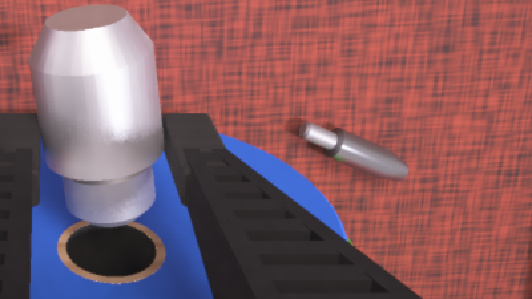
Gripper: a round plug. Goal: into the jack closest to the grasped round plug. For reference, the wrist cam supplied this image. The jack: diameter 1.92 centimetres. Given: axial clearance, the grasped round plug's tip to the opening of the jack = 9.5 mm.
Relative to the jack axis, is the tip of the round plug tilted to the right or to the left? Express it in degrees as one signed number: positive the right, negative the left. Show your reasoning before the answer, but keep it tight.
Tip at (112, 208)
30 mm back along its center line: (93, 76)
If it were straight, that would be at (116, 75)
The difference has a component of 22.7 px to the left
At about 5.12 px/mm, that's 22.7 / 5.12 = 4.4 mm
Its rear end leans asin(4.4 / 30) = 8° that way, so its tip points to the right
Answer: 8

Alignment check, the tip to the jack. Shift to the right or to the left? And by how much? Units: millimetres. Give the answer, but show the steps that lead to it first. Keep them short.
Tip at (112, 208), jack at (110, 248)
Gap along the axis ≈ 9.5 mm
Pushed straight in, it lands at (110, 247)
Its miss has a component of 0.0 px to the left
Scale that way ≈ 4.73 px/mm
Offset = 0.0 / 4.73 = 0.0 mm
Answer: 0.0 mm

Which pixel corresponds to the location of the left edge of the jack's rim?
(65, 245)

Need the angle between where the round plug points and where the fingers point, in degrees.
91

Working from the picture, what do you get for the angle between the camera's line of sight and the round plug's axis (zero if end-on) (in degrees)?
57
